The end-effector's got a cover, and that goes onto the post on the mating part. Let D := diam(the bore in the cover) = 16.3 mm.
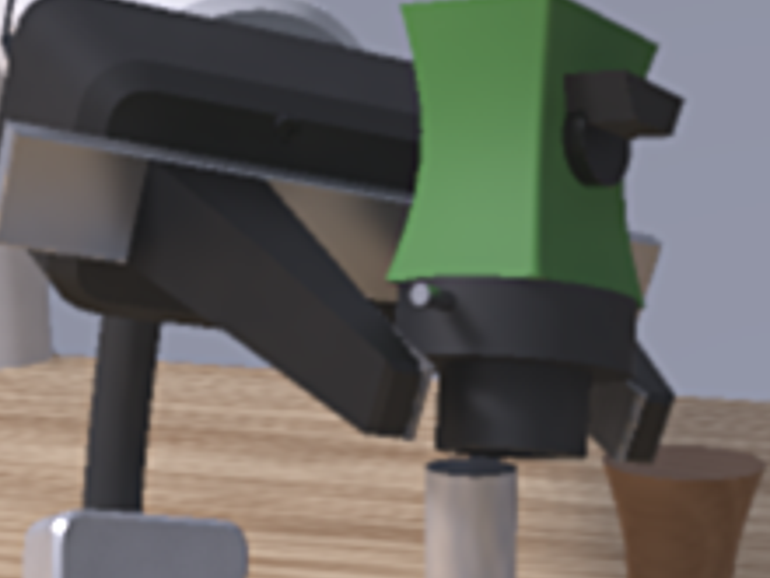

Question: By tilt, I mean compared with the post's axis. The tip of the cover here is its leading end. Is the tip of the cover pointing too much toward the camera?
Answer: Yes
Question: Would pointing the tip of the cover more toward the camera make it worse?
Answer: Yes
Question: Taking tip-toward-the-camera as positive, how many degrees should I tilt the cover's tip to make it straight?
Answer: -16.3 degrees
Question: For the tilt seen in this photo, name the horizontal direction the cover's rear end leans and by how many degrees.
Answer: Right, 2.3°
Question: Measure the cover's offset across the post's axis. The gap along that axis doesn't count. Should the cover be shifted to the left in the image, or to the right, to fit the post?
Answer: It should be shifted to the left.
